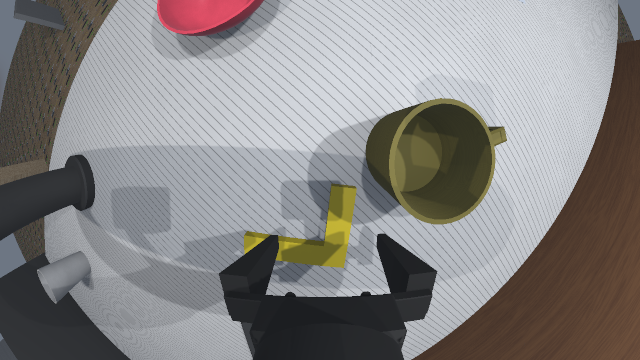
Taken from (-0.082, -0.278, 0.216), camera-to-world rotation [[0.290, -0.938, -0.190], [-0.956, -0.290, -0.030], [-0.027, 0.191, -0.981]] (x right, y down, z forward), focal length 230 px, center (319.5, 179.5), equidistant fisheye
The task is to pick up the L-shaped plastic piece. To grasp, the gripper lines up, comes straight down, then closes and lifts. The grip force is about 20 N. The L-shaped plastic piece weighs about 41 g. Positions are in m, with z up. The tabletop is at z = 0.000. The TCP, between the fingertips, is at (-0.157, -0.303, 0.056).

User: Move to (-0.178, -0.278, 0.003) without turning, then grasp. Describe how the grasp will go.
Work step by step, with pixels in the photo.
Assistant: Open fingertips: (260, 228) and (335, 229)
Their height above the table: 0.003 m
Way in: a finger hits the L-shaped plastic piece at (340, 227).
Answer: A finger hits the L-shaped plastic piece on the way in.

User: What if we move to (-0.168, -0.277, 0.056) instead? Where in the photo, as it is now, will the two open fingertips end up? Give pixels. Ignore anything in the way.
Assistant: (245, 241) and (340, 243)

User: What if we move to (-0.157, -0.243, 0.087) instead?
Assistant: (190, 232) and (297, 237)
